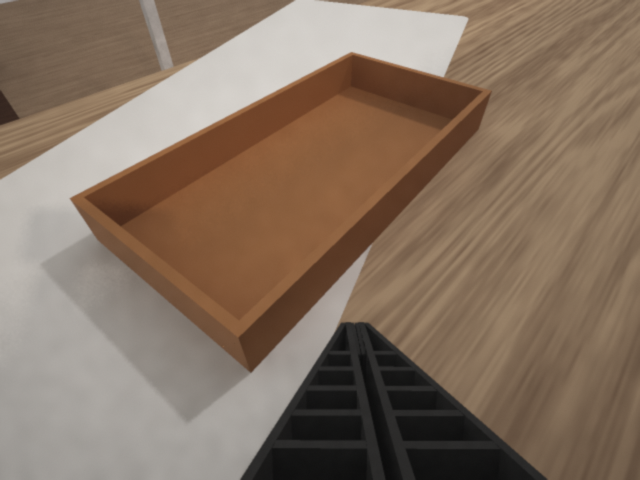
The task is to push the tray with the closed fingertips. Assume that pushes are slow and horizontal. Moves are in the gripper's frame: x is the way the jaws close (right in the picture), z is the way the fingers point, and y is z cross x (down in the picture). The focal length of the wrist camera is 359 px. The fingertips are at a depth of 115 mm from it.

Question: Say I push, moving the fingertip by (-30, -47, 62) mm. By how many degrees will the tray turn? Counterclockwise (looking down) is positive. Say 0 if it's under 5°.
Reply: -21
